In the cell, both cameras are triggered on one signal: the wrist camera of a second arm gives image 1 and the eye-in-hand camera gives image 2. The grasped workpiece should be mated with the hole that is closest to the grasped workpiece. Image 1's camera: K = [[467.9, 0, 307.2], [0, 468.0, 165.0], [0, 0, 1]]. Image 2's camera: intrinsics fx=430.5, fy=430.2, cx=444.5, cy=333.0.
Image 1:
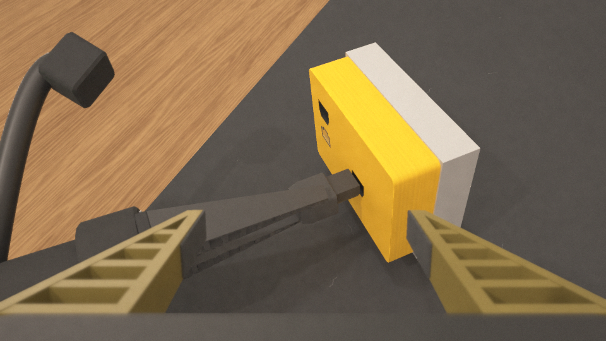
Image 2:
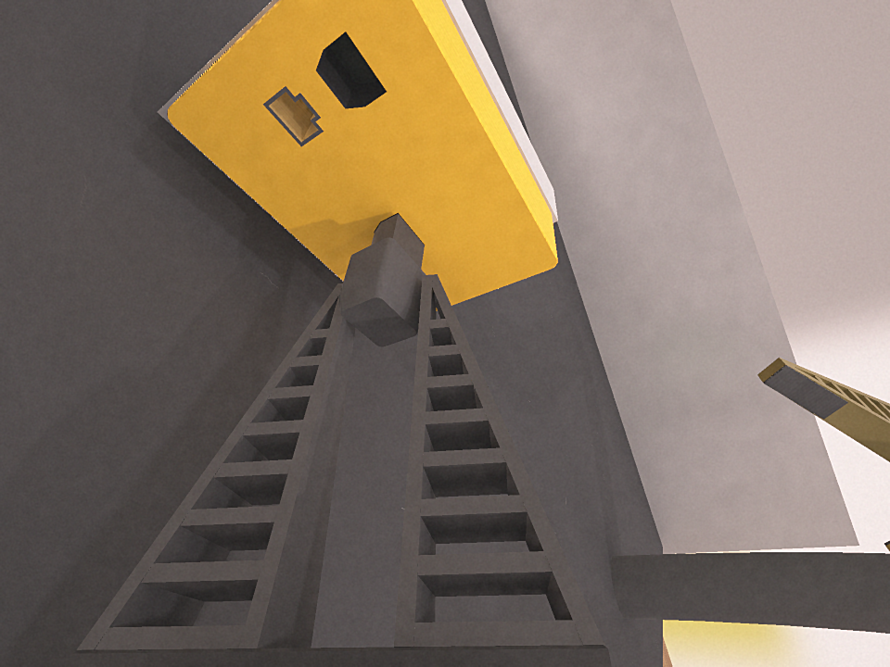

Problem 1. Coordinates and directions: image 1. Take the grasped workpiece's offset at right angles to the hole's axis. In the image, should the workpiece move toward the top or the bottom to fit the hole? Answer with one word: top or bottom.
bottom
